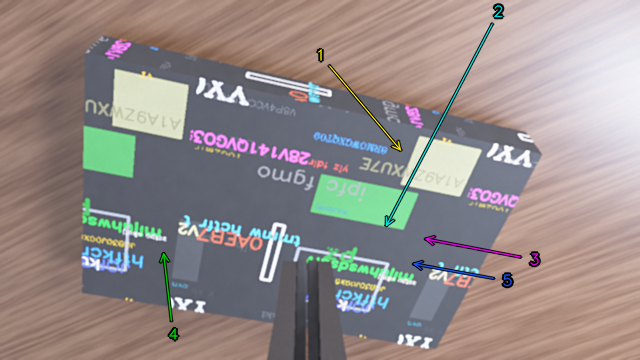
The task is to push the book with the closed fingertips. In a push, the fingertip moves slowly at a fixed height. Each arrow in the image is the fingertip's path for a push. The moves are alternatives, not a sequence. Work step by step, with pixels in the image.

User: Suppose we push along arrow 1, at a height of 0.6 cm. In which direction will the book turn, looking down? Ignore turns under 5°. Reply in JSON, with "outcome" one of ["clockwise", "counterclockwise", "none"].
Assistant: Center of mass: [294, 215]
Path: [329, 65] to [400, 149]
Looking along the push, its line passes 6.0 cm left of the center of mass.
Pushing on the left turns it clockwise.
Answer: {"outcome": "clockwise"}

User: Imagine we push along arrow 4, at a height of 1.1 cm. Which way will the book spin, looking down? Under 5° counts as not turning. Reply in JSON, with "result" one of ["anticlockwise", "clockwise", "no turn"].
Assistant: Center of mass: [294, 215]
Path: [171, 320] to [163, 253]
Looking along the push, its line passes 6.6 cm left of the center of mass.
Pushing on the left turns it clockwise.
Answer: {"result": "clockwise"}

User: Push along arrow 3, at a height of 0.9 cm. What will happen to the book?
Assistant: Center of mass: [294, 215]
Path: [520, 257] to [426, 239]
The line of the push goes through the center of mass.
That leaves almost no lever to turn it.
Answer: It slides along with almost no turn.
